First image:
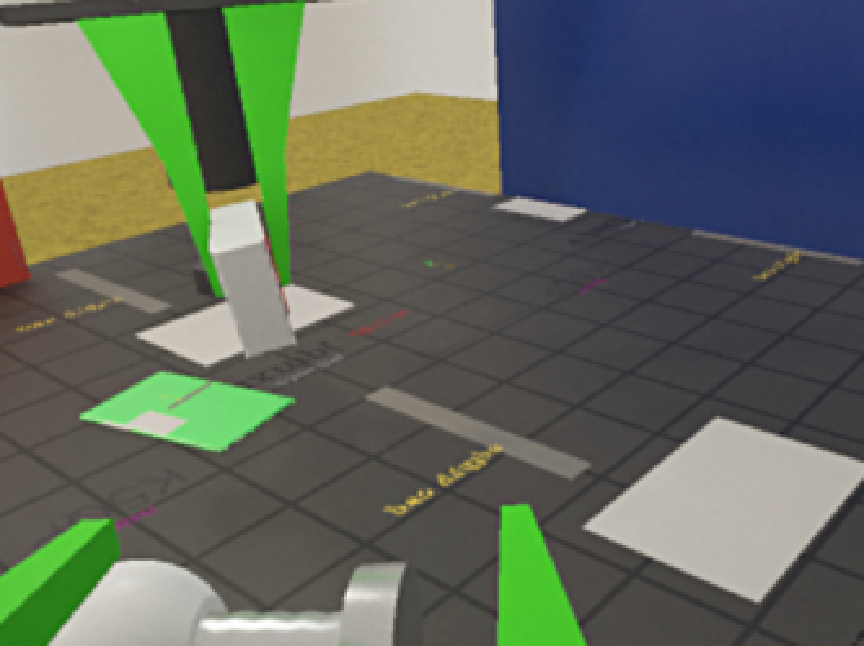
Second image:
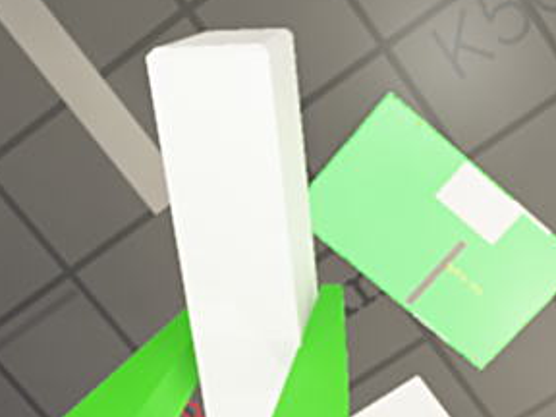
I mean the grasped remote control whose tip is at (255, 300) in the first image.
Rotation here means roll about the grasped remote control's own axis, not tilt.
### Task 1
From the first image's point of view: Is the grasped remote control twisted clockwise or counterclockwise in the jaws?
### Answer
counterclockwise

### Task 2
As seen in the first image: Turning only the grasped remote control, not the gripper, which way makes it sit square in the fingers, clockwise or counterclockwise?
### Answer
clockwise

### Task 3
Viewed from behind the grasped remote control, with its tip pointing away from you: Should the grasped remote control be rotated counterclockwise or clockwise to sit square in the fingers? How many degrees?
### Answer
counterclockwise, 6°
